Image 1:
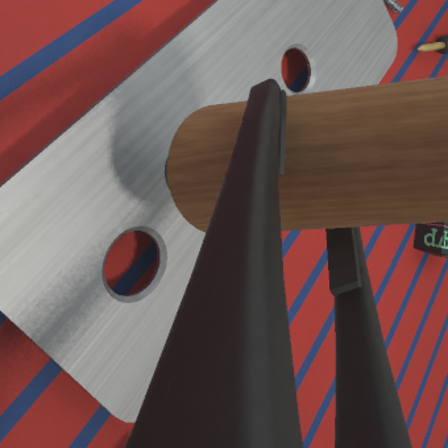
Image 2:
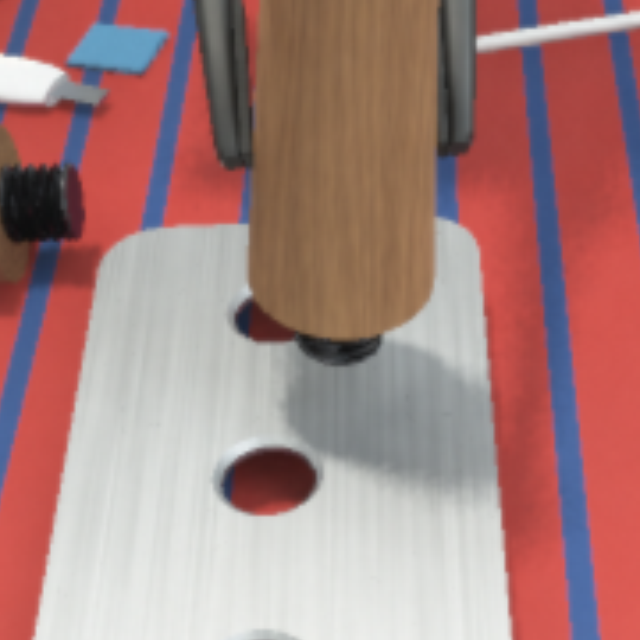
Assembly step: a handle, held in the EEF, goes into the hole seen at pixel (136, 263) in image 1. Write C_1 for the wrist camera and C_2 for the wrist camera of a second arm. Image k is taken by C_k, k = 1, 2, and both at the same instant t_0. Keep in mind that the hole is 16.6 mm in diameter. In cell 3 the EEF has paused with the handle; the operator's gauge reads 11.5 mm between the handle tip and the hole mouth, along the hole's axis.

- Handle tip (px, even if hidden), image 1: x=188, y=171
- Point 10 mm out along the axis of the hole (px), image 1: x=157, y=270
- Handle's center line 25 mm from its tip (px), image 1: x=251, y=165
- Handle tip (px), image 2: x=339, y=336
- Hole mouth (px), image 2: x=276, y=309
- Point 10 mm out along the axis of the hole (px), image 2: x=270, y=267
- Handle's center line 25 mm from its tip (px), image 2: x=342, y=220
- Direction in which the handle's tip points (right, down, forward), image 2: [-0.05, 0.57, 0.82]
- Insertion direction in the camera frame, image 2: [0.04, 0.61, 0.79]
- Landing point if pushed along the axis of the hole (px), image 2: x=343, y=385
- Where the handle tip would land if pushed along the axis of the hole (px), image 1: x=163, y=169

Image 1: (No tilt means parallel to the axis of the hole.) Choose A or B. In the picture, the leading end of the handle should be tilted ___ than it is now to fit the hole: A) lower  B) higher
B

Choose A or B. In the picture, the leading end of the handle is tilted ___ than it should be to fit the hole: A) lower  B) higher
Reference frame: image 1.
A

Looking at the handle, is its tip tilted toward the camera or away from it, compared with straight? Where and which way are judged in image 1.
away

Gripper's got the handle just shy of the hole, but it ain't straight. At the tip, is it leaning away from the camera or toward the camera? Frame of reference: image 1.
Away

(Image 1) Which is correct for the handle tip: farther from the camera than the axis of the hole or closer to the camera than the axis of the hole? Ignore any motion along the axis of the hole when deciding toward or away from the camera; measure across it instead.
Farther
